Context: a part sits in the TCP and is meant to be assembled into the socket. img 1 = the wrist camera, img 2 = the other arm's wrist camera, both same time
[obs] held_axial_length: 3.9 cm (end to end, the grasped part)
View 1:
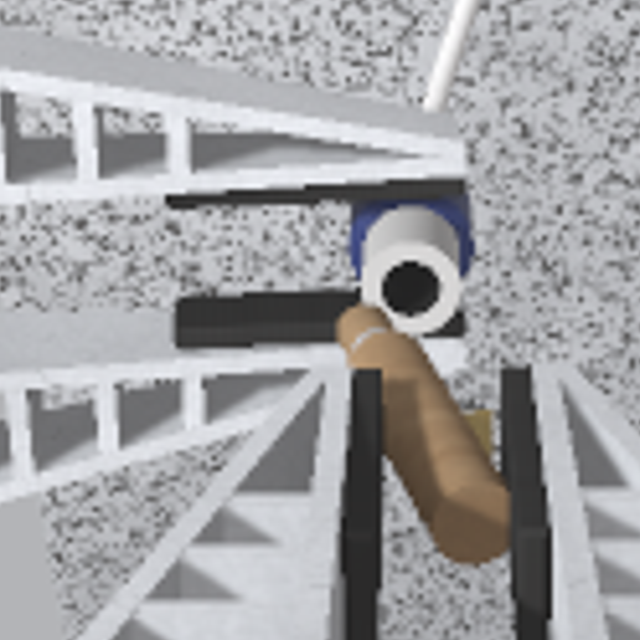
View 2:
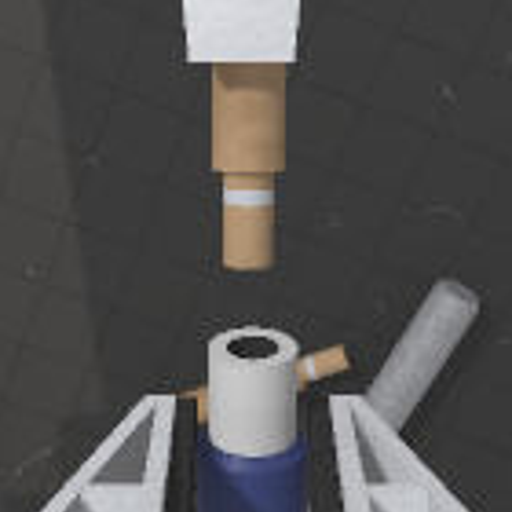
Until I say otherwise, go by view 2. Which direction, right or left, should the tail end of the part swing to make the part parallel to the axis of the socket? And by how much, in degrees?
0 deg
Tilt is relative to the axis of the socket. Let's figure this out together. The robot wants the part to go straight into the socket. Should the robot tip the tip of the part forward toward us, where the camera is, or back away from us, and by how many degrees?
Back away from us, 13 degrees.
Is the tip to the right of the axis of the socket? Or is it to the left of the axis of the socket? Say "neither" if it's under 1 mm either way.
neither
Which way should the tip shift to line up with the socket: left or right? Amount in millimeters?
0.5 mm right
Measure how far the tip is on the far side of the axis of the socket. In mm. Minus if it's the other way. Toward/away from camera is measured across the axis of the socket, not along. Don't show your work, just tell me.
-4.2
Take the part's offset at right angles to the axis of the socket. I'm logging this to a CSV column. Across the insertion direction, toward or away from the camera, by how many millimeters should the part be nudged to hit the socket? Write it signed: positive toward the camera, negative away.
-4.2
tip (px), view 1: [363, 328]
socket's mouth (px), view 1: [411, 289]
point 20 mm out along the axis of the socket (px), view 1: [410, 371]
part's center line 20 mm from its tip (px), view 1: [415, 418]
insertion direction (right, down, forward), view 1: [0.00, -0.39, 0.92]
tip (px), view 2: [248, 264]
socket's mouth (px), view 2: [253, 347]
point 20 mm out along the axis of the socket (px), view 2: [253, 166]
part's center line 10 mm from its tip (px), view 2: [248, 163]
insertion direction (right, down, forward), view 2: [0.00, 0.89, 0.46]
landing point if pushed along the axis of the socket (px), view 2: [248, 365]
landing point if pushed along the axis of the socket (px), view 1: [366, 284]
